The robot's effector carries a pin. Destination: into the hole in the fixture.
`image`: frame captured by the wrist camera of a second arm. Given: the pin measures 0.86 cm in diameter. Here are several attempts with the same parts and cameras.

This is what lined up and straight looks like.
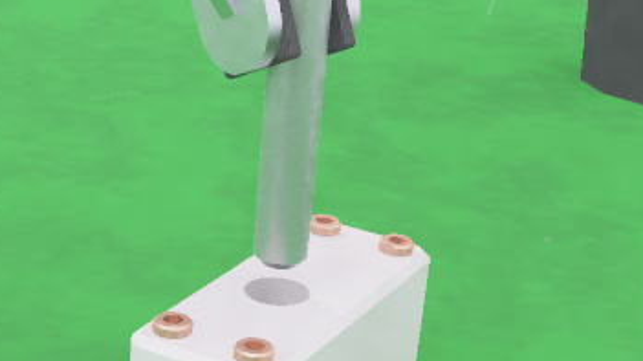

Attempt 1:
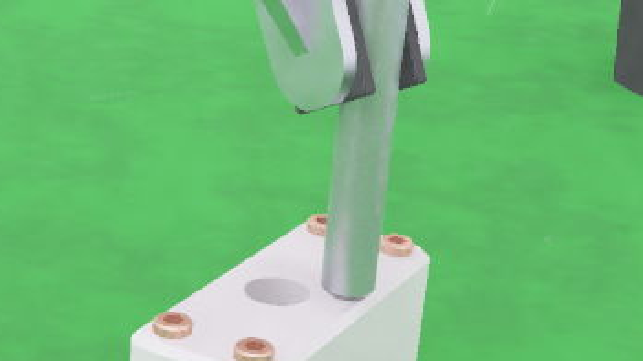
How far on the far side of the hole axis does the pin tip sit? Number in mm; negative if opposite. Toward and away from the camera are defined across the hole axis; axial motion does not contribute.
1.4
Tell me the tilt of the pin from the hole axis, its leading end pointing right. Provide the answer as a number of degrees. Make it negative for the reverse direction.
0
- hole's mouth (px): (277, 291)
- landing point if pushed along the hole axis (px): (346, 294)
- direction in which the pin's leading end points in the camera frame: [-0.06, 0.89, 0.45]

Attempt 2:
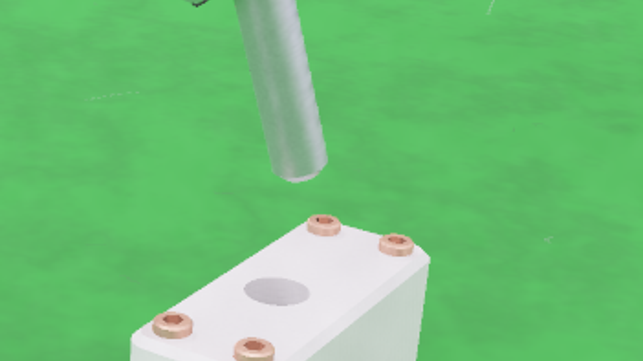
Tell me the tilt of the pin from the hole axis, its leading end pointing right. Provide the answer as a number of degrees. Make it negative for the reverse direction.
16
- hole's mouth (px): (277, 291)
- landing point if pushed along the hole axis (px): (291, 292)
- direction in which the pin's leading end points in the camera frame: [0.22, 0.83, 0.51]

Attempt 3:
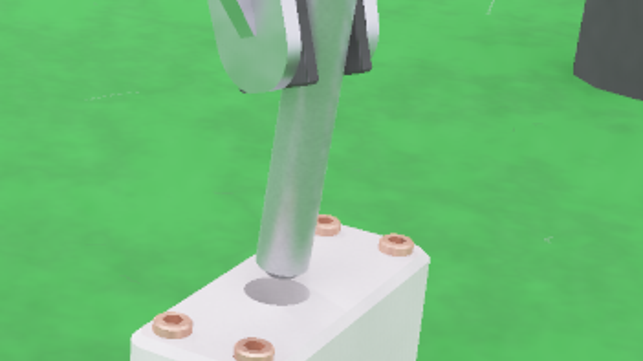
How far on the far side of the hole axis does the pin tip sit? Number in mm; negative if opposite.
2.2
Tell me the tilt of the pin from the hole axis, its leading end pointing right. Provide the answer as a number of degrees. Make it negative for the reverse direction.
-4
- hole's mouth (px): (277, 291)
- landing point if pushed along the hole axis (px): (279, 285)
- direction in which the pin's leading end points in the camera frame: [-0.12, 0.84, 0.53]

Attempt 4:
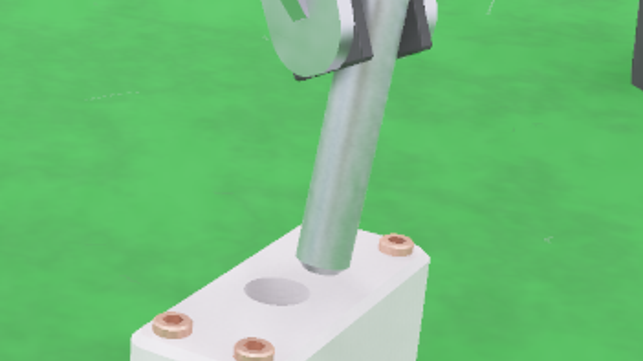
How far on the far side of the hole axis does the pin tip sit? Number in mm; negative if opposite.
-2.3
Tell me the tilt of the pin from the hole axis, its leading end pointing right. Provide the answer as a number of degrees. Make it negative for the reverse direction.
-6
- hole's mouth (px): (277, 291)
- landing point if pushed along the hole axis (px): (317, 301)
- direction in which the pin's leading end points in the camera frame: [-0.18, 0.92, 0.35]
